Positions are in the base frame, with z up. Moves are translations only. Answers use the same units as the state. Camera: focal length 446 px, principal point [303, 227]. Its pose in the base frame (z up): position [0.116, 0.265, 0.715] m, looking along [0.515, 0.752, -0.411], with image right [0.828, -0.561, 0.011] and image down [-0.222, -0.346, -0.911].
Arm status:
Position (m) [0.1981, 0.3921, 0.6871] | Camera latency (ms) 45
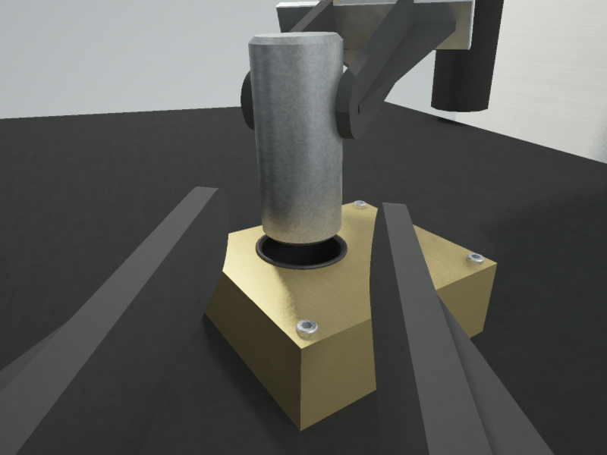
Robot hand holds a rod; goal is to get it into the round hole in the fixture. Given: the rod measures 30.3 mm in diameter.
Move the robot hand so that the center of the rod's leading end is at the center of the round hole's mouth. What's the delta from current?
[-0.0012, -0.0014, -0.0056]

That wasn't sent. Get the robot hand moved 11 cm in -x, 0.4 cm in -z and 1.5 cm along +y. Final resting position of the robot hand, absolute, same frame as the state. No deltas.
[0.0881, 0.4071, 0.6831]

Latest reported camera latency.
45 ms
